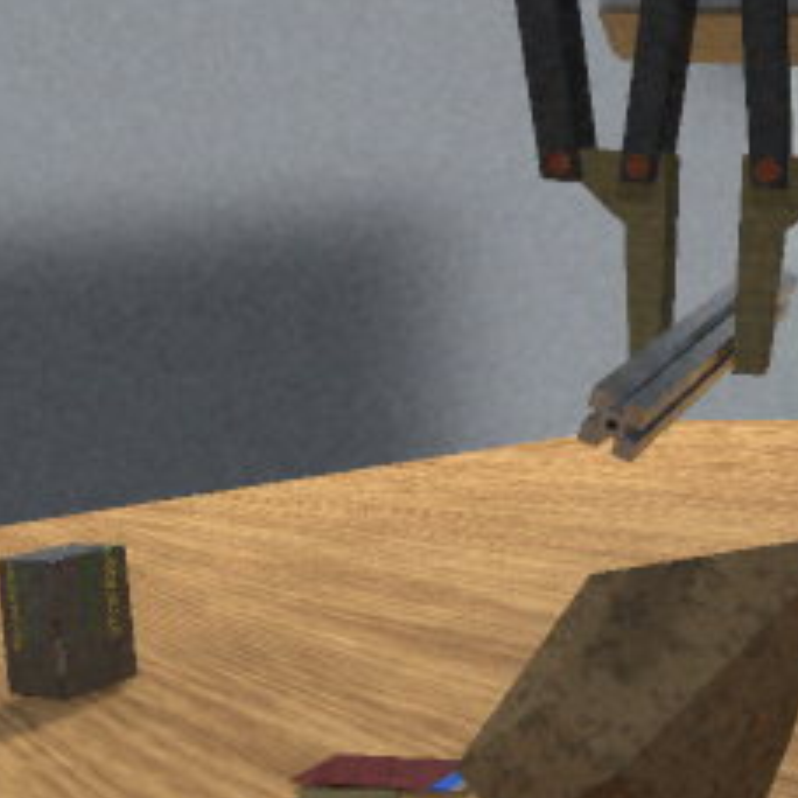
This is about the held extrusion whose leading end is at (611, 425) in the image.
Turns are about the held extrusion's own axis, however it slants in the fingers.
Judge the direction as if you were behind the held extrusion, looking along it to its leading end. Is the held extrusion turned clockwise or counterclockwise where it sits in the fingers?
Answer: counterclockwise
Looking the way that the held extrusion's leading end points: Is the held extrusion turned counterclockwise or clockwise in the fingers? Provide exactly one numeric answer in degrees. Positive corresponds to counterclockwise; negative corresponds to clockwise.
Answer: 17
